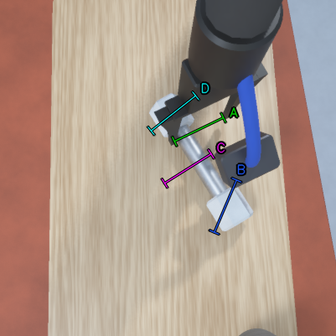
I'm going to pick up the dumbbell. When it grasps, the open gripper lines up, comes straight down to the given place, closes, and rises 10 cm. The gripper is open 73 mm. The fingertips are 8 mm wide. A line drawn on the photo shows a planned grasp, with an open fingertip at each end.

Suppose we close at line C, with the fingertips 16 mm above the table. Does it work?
Yes.
